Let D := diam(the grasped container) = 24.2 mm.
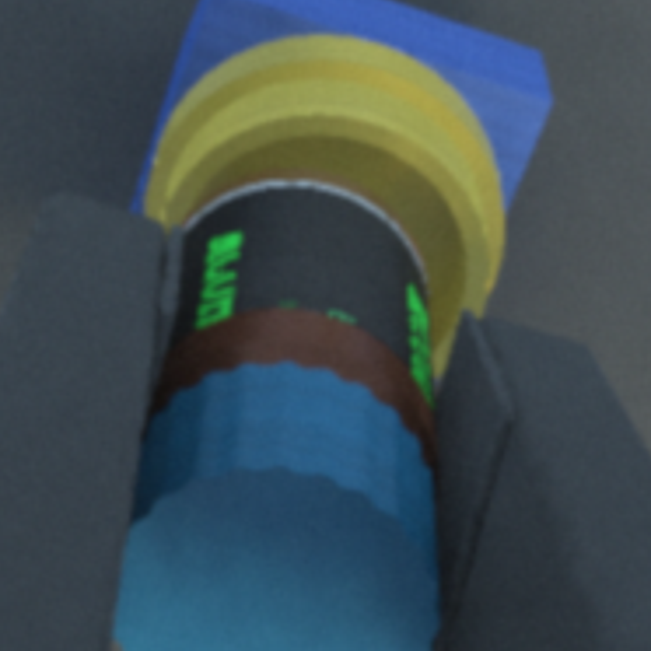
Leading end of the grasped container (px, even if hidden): (295, 276)
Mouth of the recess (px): (321, 267)
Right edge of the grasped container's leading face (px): (404, 284)
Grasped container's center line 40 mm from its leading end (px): (274, 578)
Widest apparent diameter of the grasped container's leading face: 218 px
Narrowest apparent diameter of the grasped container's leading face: 193 px
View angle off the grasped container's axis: 31°
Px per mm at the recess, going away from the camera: 9.3
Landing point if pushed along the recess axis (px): (298, 237)
